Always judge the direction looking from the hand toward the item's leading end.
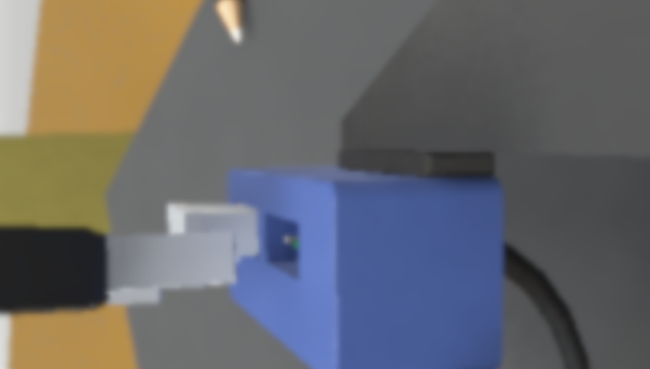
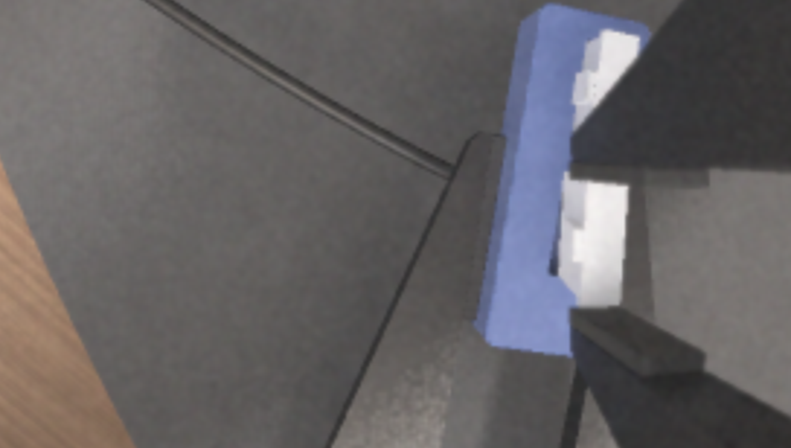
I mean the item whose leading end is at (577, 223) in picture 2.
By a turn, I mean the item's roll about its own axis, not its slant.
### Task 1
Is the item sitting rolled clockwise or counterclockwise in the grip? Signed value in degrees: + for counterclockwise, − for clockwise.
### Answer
-1
